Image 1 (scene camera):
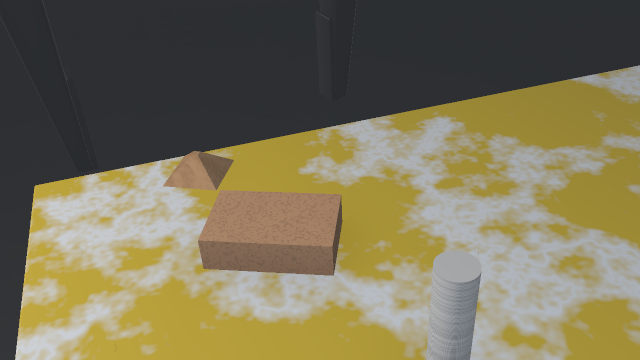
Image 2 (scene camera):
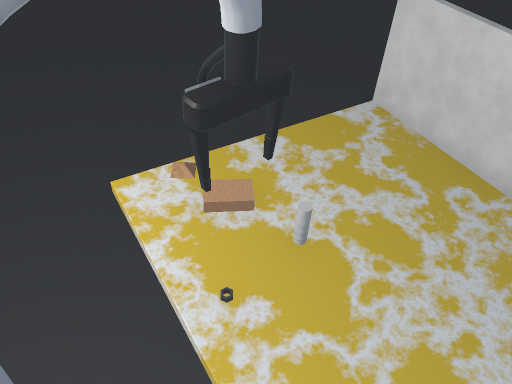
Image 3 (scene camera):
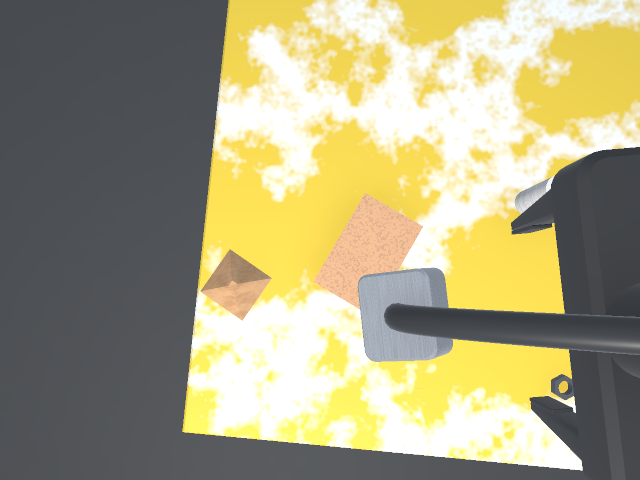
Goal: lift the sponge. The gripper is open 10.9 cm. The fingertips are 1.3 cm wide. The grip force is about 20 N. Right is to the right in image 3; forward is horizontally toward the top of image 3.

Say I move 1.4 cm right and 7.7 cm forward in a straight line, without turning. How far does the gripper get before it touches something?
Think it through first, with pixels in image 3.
Path of the gripper's tip: [529, 314] to [547, 200]
Height above the table: 15.9 cm to 15.9 cm
Nothing is in the way.
Answer: All the way
